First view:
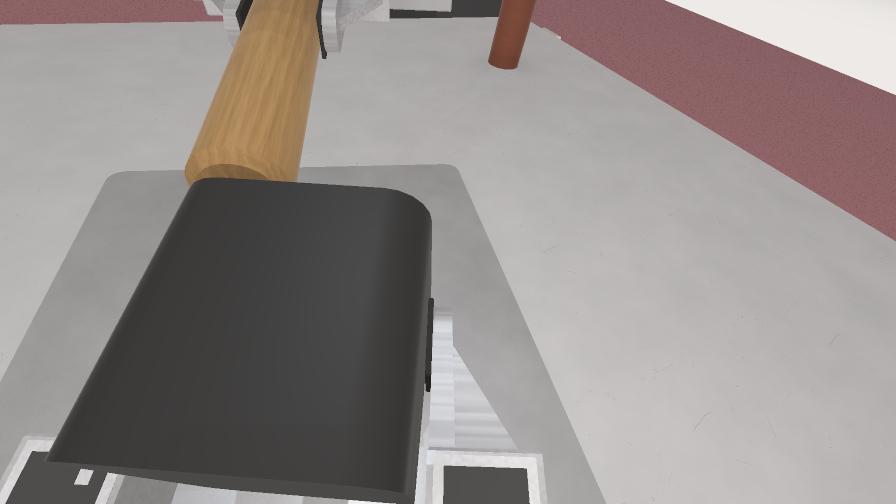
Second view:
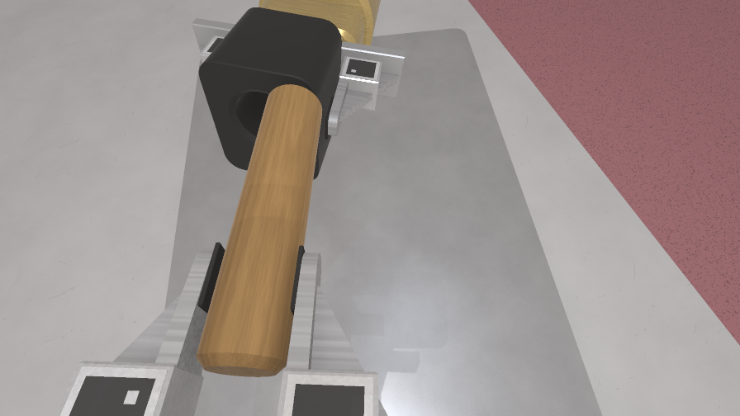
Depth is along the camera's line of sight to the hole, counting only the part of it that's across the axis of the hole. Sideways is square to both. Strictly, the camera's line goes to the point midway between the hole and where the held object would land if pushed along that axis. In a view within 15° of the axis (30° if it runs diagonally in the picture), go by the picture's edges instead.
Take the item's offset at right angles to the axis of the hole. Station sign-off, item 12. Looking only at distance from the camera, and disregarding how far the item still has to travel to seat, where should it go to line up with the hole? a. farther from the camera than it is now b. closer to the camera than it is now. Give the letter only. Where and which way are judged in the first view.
a
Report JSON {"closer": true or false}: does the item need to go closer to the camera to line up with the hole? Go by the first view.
{"closer": false}
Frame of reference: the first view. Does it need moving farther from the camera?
Yes.
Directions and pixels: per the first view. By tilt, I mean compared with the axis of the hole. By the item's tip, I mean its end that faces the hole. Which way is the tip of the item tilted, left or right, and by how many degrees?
Right, 6 degrees
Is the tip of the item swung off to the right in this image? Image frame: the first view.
Yes.
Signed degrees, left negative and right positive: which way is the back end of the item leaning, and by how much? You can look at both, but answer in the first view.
-6°
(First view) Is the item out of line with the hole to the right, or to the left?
left
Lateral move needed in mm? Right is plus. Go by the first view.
17.8 mm
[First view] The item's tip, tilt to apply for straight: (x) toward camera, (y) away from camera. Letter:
y
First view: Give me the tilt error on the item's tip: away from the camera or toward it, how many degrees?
Toward the camera, 6°
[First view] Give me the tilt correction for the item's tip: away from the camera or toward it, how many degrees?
Away from the camera, 6°
